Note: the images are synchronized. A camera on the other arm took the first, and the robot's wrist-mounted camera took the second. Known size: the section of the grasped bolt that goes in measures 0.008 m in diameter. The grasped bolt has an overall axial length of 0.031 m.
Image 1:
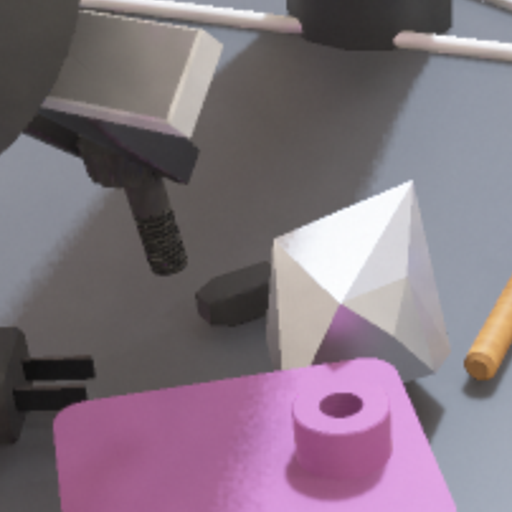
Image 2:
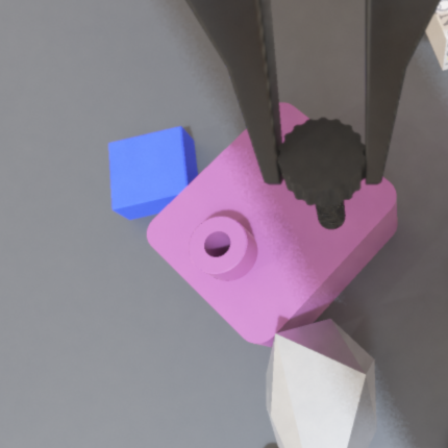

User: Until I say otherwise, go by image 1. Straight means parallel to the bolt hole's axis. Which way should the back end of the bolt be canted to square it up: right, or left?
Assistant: It should be canted right.

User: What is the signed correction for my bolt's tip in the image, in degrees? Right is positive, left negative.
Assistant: -8°

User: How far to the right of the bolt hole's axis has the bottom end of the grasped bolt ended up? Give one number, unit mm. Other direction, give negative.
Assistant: -31.3

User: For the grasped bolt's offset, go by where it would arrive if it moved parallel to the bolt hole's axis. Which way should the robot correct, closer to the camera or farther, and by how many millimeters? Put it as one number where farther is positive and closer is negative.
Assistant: -27.1 mm

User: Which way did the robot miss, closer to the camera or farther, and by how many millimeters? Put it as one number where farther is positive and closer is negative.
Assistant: +27.1 mm

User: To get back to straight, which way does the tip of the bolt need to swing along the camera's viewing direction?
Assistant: Toward the camera

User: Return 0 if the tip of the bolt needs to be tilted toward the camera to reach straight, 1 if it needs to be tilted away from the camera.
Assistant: 0
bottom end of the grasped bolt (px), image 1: (169, 266)
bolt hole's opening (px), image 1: (341, 405)
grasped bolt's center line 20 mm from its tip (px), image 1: (142, 181)
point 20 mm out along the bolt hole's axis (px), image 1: (335, 321)
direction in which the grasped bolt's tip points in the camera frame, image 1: [0.11, 0.75, 0.65]
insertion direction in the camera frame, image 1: [-0.02, 0.80, 0.61]
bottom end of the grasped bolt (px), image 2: (331, 217)
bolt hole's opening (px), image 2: (217, 244)
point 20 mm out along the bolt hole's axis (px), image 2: (189, 224)
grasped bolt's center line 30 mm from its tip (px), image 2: (322, 156)
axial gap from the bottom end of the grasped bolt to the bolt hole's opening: 20.0 mm
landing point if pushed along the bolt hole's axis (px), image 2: (341, 238)
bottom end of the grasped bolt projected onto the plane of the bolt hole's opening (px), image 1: (181, 347)

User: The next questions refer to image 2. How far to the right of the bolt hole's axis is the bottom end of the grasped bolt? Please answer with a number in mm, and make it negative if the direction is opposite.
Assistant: +41.4

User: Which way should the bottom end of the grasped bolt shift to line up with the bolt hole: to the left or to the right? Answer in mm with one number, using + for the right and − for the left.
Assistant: -41.4
